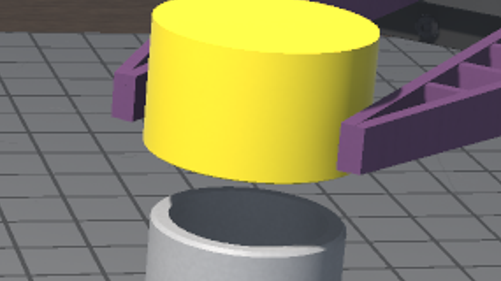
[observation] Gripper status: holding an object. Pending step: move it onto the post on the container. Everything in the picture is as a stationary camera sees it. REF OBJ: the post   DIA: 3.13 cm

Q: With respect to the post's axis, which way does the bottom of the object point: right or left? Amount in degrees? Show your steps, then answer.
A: Bottom at (255, 147)
20 mm back along its center line: (266, 25)
If it were straight, that would be at (266, 25)
The difference has a component of 0.0 px right
At about 6.47 px/mm, that's 0.0 / 6.47 = 0.0 mm
Its tail end leans asin(0.0 / 20) = 0° that way
=> 0°
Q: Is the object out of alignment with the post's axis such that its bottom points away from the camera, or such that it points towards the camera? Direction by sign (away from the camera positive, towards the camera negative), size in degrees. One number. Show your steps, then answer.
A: Bottom at (255, 147)
20 mm back along its center line: (266, 25)
If it were straight, that would be at (266, 25)
The difference has a component of 0.0 px towards the camera
At about 1.6 px/mm, that's 0.0 / 1.6 = 0.0 mm
Its tail end leans asin(0.0 / 20) = 0° that way
=> 0
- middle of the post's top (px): (248, 217)
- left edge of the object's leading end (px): (143, 137)
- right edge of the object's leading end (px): (366, 157)
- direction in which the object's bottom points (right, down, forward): [-0.08, 0.96, 0.27]
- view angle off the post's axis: 70°
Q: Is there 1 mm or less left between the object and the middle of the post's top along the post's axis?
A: no
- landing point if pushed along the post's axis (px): (248, 217)
